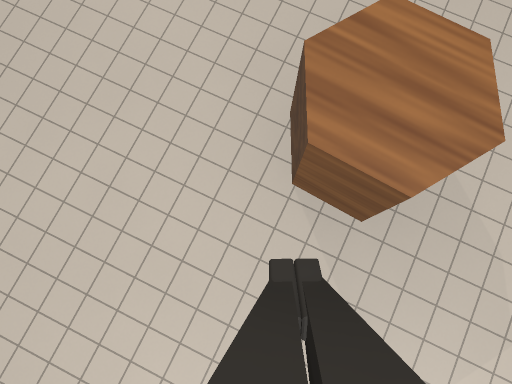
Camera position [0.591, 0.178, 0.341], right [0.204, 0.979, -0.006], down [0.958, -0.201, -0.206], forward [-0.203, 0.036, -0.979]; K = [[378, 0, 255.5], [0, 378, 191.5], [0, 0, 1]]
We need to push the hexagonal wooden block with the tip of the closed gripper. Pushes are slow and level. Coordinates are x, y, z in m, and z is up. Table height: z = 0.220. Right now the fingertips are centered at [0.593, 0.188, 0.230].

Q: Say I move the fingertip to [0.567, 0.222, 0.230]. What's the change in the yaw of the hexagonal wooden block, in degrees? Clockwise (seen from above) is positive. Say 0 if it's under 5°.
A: -31

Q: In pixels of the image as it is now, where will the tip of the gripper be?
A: [383, 160]
